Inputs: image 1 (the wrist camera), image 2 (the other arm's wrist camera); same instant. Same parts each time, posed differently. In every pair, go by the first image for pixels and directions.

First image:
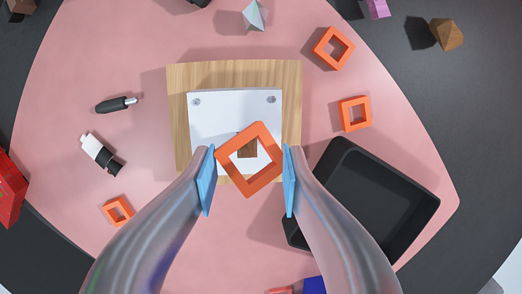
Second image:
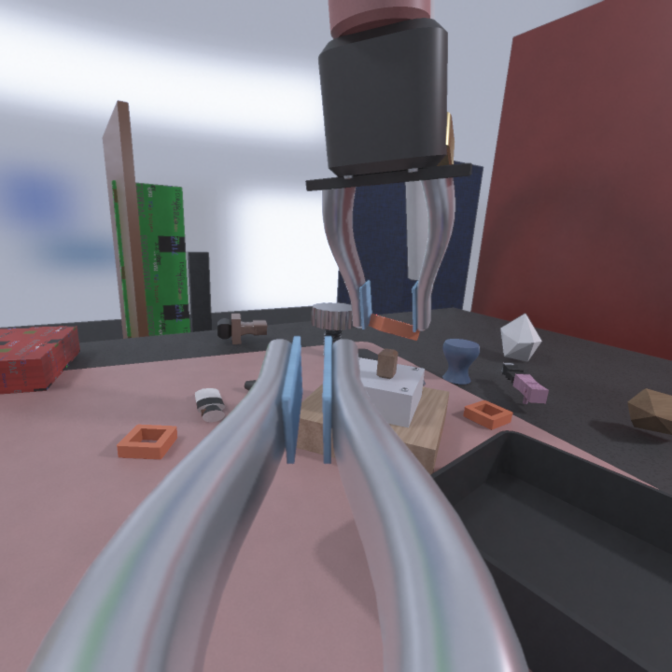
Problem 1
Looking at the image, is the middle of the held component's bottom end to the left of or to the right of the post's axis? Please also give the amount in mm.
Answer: Right, 1 mm

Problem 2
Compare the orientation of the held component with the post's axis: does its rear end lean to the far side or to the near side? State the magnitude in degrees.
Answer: Near side, 12 deg

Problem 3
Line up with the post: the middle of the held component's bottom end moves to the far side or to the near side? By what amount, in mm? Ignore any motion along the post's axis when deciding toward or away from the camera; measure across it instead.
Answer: 0 mm

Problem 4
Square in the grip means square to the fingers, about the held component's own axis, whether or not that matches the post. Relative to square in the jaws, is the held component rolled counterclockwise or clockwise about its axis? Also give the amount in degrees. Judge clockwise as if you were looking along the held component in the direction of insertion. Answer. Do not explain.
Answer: Counterclockwise, 34 deg
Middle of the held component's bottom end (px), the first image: (250, 157)
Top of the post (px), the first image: (247, 149)
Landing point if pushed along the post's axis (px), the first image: (248, 149)

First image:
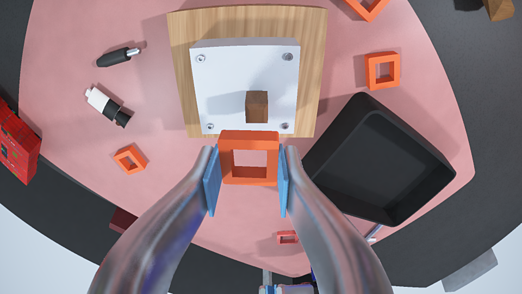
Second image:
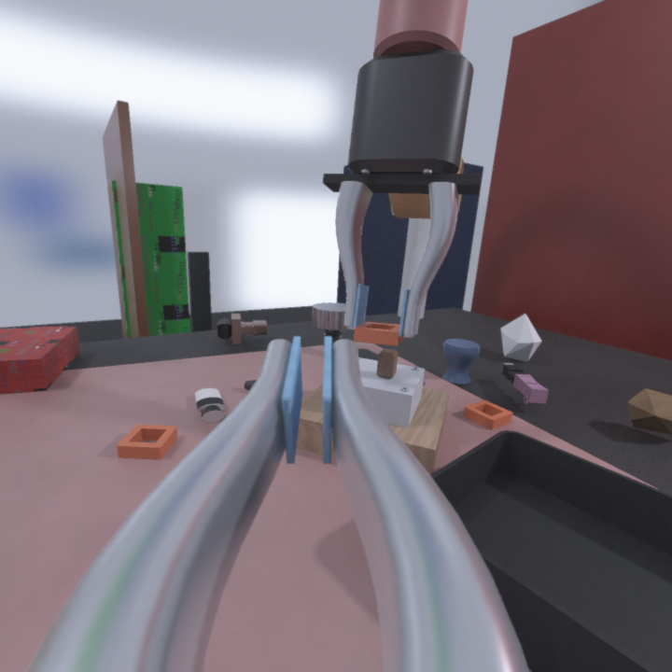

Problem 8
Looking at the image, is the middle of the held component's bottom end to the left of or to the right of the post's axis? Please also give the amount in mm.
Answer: Left, 2 mm

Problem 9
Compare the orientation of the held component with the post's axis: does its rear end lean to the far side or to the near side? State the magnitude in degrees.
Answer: Near side, 3 deg

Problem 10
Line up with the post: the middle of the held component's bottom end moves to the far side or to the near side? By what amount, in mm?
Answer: Near side, 14 mm

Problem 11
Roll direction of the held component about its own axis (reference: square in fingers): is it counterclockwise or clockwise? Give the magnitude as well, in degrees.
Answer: 0 deg
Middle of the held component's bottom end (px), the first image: (250, 153)
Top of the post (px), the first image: (256, 115)
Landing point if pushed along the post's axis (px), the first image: (250, 140)

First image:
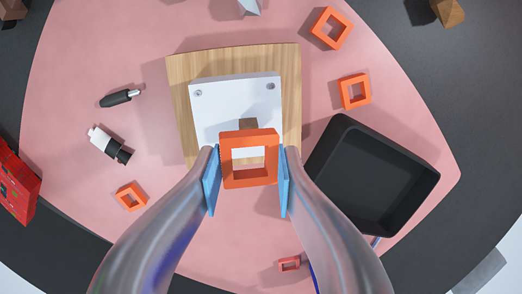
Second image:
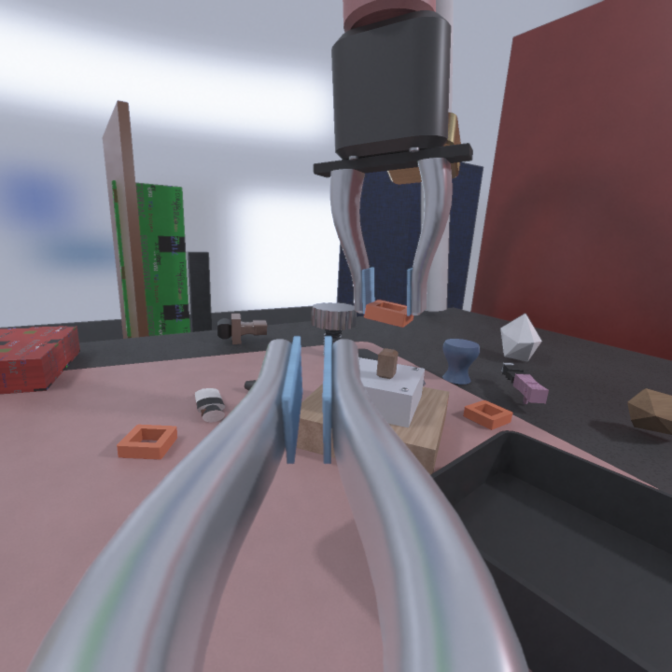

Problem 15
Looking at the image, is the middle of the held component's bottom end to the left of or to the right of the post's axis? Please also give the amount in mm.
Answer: Left, 2 mm

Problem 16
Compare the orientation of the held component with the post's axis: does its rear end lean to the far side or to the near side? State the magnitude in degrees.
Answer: 0 deg

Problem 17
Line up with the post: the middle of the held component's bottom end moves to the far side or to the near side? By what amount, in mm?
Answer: Far side, 1 mm

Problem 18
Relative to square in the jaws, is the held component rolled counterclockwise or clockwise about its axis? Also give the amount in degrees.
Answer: 0 deg
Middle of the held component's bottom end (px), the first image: (247, 154)
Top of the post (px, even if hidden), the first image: (249, 137)
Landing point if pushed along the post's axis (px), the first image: (246, 136)

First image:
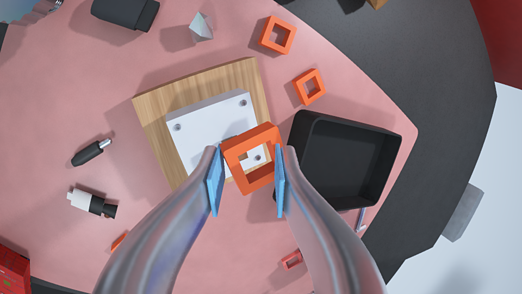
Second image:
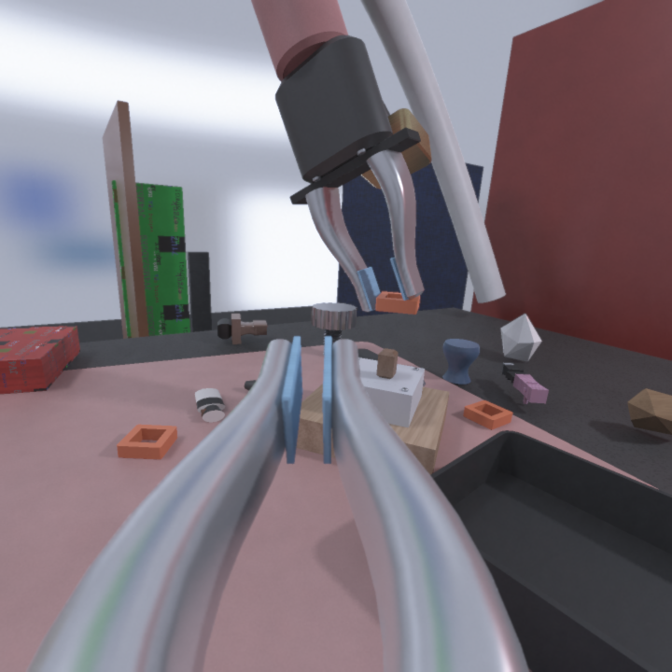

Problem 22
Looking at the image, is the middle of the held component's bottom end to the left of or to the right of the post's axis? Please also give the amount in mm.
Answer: Left, 1 mm

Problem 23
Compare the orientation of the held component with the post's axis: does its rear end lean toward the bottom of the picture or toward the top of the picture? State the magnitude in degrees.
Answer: Down, 2 deg

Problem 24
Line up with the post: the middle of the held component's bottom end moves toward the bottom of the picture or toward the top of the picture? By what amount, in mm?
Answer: Down, 11 mm

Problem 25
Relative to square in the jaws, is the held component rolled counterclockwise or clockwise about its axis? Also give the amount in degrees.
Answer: Counterclockwise, 18 deg
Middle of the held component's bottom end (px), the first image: (252, 155)
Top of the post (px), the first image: (239, 154)
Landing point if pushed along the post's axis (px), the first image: (235, 137)
